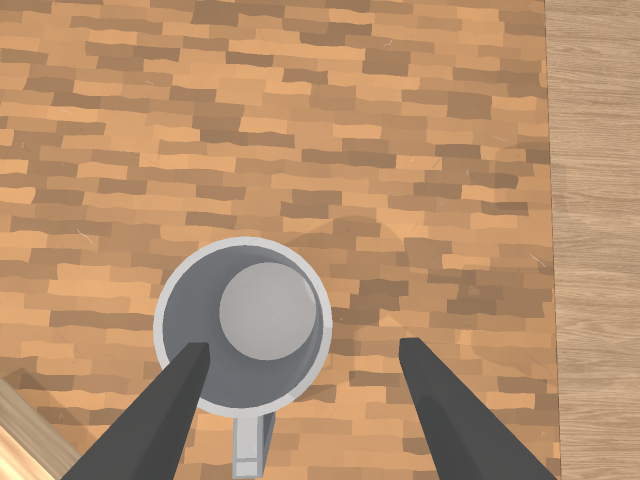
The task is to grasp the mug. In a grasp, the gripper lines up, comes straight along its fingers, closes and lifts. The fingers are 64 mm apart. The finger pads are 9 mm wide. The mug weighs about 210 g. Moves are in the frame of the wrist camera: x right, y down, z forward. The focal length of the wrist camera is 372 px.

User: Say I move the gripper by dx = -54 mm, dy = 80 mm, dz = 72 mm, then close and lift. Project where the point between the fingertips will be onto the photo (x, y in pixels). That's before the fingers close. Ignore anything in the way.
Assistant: (208, 460)

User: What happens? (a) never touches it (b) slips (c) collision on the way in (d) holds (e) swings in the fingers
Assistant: a

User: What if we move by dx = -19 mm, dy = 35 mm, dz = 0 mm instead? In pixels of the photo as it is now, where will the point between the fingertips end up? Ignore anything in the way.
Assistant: (249, 453)

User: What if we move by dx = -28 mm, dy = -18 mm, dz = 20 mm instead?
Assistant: (235, 287)
